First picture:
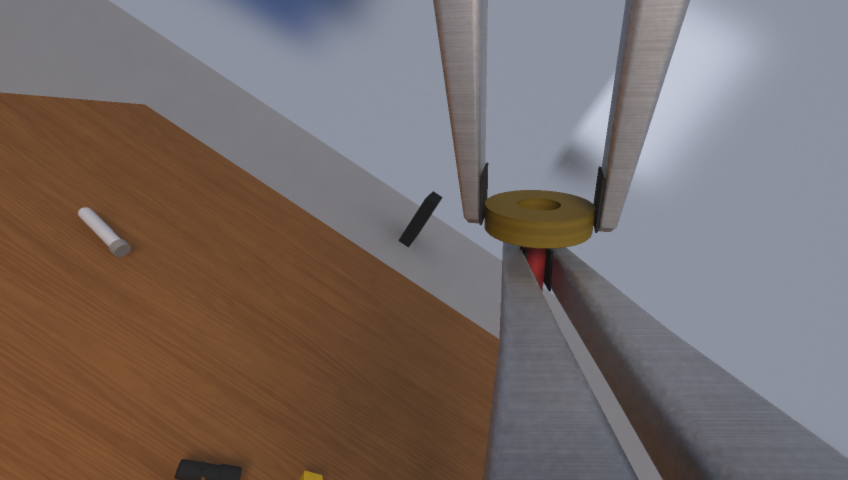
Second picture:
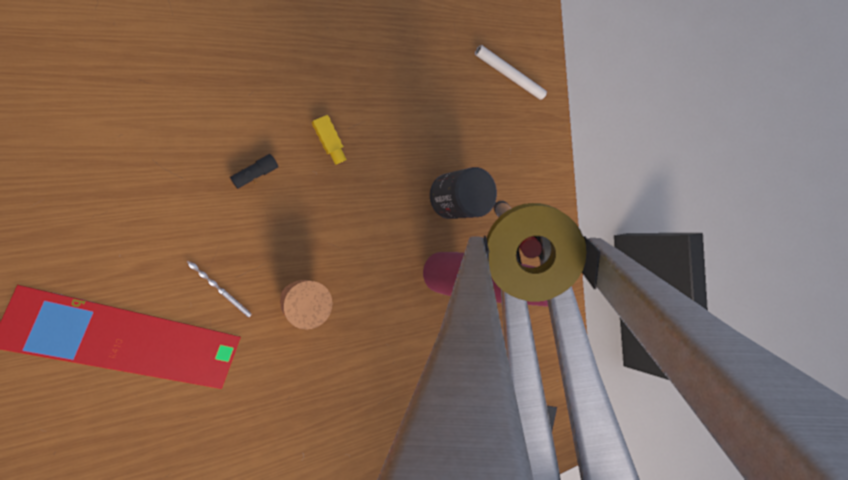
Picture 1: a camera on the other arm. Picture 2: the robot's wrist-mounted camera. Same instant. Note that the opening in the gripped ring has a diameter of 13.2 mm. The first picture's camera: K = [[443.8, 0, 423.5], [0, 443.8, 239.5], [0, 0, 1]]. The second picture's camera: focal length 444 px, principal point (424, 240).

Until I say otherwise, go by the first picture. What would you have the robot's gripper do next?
It's lined up and straight, so push it straight on.
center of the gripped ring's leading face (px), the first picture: (536, 228)
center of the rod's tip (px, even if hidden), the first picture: (536, 229)
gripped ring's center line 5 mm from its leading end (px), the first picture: (537, 213)
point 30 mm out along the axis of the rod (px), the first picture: (544, 131)
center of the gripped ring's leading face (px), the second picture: (531, 249)
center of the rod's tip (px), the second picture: (531, 249)
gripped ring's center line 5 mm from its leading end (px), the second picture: (534, 252)
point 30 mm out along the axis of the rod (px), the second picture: (550, 274)
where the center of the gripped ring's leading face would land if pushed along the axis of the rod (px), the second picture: (531, 249)
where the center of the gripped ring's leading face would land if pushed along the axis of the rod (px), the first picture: (536, 229)
